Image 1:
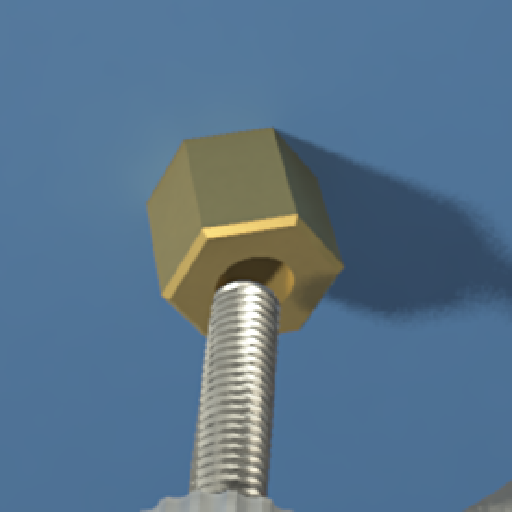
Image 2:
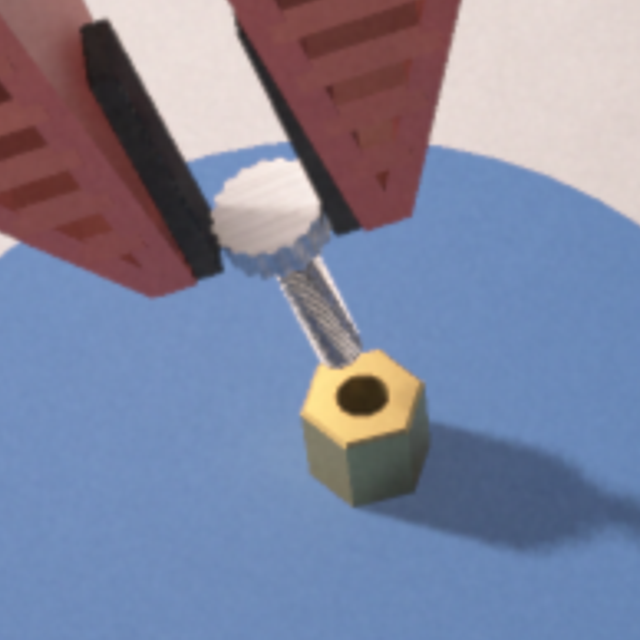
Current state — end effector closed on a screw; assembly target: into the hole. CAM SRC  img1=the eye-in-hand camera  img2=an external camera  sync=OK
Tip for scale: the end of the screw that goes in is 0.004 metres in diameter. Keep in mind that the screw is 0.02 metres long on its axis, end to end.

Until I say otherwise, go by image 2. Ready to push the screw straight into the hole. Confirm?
Not yet. Tilt the screw's rear end 13 degrees to the right, pivoting on its leading end. Move the screw 0.0013 m to the right and 0.0021 m nearer to the camera. Then push it straight in.
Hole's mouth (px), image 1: [254, 285]
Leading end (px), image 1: [246, 304]
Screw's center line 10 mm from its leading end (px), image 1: [232, 444]
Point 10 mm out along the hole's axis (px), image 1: [284, 414]
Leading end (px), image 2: [341, 351]
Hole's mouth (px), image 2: [362, 395]
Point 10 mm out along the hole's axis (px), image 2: [353, 319]
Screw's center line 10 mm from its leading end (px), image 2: [304, 280]
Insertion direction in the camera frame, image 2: [0.05, 0.46, 0.89]
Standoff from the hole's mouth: 0.0036 m
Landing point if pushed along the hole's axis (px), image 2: [344, 378]
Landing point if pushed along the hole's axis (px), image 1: [236, 261]
